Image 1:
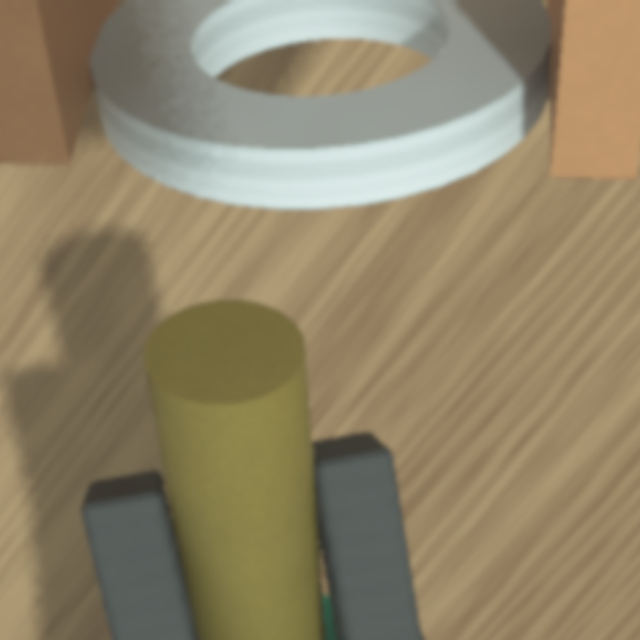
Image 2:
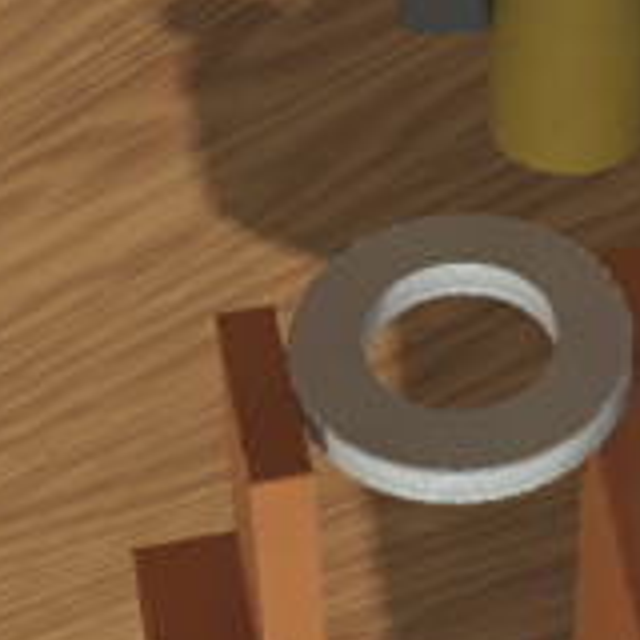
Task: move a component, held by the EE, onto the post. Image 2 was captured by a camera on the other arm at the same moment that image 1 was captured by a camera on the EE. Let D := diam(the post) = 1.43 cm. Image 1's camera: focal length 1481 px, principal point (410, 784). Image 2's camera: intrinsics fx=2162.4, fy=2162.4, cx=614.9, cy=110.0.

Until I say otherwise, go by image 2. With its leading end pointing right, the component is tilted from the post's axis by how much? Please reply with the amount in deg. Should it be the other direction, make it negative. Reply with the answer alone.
-2

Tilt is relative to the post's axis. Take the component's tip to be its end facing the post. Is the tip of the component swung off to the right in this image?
No.

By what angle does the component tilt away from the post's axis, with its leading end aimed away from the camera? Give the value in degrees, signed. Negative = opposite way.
-5

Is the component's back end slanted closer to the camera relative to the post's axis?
No

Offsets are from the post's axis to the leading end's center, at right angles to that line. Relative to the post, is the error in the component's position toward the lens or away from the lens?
Toward the lens

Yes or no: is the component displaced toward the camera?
Yes
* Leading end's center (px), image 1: (325, 94)
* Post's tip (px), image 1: (224, 350)
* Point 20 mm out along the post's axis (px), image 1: (198, 141)
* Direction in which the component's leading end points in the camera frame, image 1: [0.05, 0.63, 0.77]
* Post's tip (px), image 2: (567, 124)
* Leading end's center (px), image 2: (460, 334)
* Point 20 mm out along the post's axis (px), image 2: (561, 286)
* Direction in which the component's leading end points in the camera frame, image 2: [0.01, -0.73, -0.68]
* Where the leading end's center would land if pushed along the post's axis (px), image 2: (459, 140)
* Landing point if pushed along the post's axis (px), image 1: (338, 353)

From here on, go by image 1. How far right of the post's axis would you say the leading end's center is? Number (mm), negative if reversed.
+10
